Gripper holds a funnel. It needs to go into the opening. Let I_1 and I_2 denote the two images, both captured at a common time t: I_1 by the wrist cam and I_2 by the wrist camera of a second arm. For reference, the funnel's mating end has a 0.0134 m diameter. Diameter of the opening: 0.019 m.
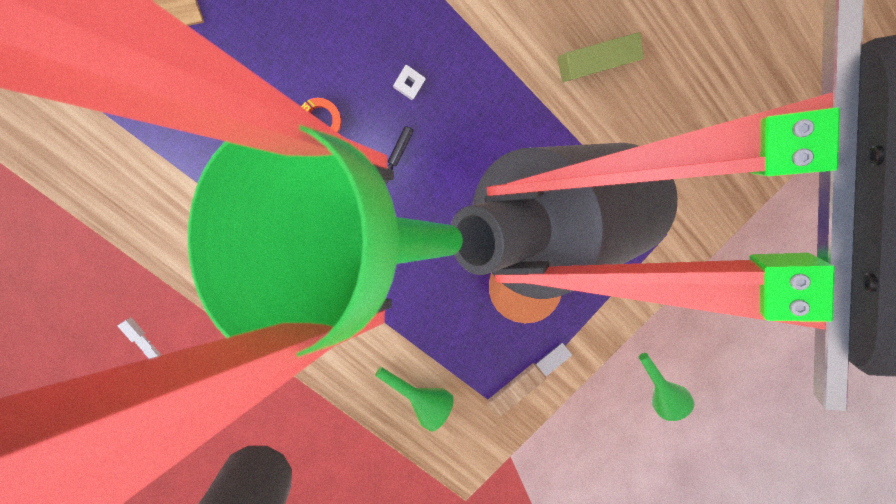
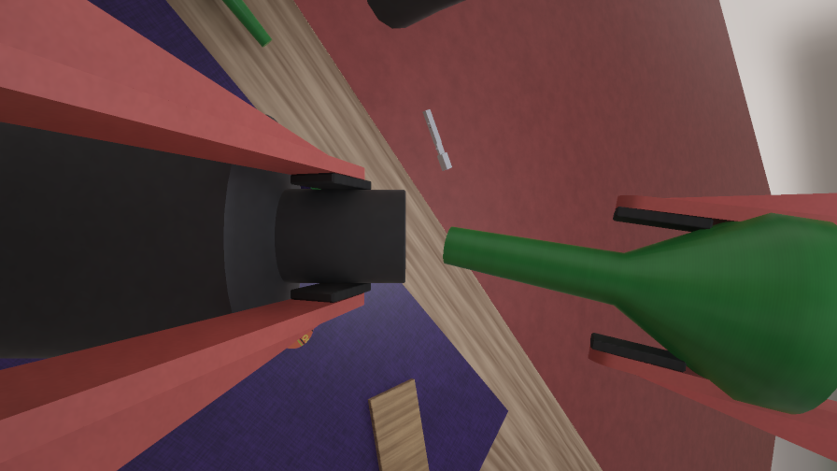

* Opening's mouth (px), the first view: (474, 240)
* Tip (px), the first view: (448, 240)
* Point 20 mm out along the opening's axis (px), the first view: (435, 251)
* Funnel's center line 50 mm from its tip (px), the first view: (364, 240)
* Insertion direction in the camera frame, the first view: [0.68, -0.20, 0.70]
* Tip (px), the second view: (448, 245)
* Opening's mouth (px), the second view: (405, 236)
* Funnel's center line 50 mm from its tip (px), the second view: (643, 284)
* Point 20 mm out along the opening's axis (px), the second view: (477, 236)
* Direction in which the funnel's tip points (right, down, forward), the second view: [-0.94, -0.18, 0.30]
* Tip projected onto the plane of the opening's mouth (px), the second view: (405, 244)
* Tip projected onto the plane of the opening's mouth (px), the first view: (470, 234)
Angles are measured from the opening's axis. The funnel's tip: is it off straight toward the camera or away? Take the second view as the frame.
Away, by 20°.
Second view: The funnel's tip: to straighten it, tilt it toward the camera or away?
Toward, by 20°.
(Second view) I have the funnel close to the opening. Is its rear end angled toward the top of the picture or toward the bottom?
Bottom
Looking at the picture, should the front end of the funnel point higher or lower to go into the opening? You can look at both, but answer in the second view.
lower
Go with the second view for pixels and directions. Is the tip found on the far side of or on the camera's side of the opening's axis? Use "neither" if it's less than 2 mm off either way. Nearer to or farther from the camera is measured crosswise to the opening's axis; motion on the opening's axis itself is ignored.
neither
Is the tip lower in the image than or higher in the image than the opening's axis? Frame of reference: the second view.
Lower
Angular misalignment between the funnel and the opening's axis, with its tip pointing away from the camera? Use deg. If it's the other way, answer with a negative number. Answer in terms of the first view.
+22
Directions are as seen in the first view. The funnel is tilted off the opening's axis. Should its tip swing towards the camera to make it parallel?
Yes
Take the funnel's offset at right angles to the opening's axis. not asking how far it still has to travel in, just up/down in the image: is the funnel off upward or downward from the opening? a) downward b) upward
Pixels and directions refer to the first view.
b
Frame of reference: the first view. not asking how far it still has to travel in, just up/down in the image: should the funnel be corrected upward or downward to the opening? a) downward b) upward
a
